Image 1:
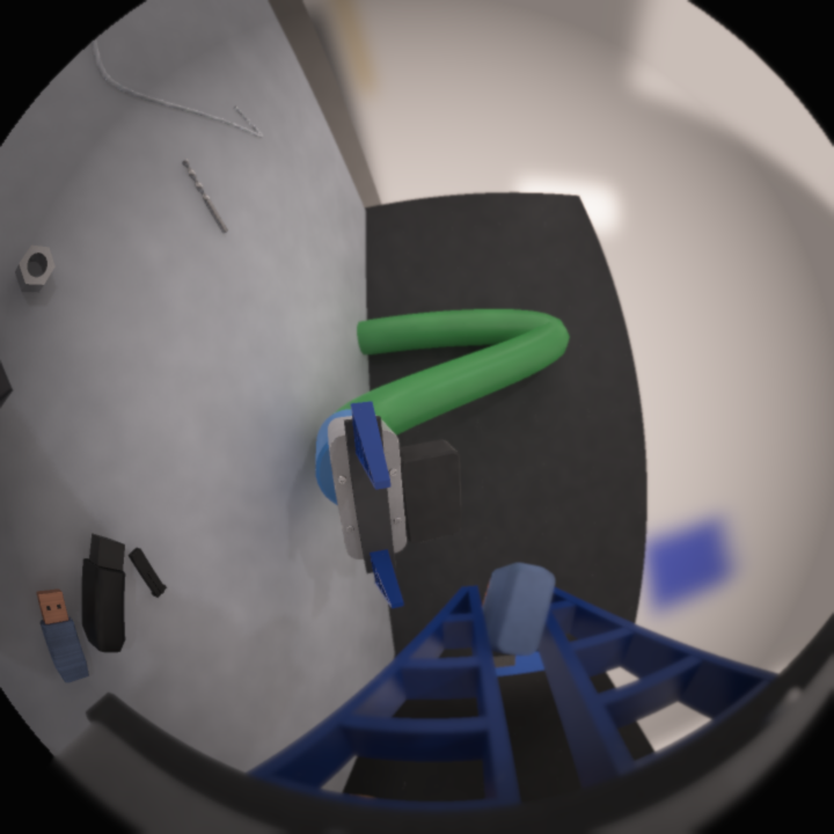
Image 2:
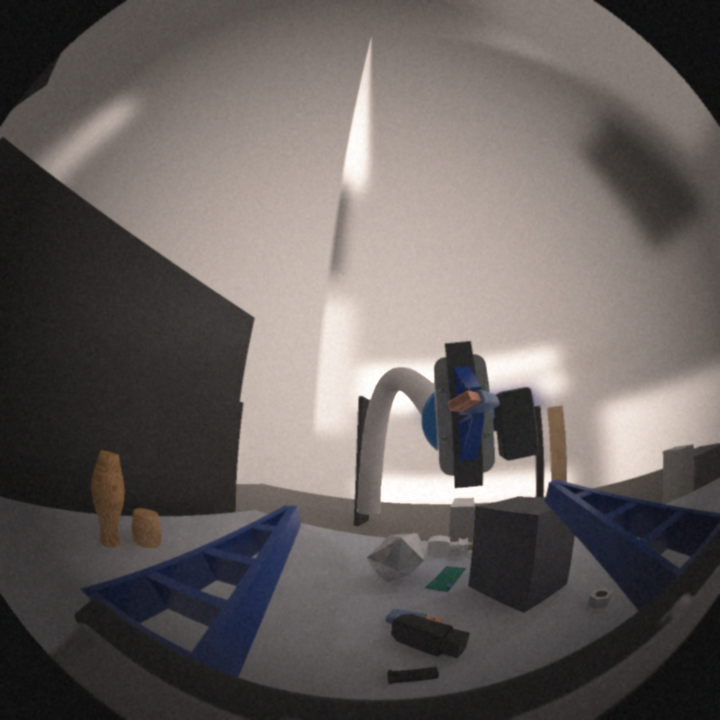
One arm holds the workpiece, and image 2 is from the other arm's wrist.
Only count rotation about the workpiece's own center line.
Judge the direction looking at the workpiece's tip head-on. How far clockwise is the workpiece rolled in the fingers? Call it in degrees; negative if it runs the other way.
-18

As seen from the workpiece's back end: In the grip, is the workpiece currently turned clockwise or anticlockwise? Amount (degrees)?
clockwise, 18°

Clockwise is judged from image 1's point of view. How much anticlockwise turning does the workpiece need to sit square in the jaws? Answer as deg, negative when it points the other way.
18
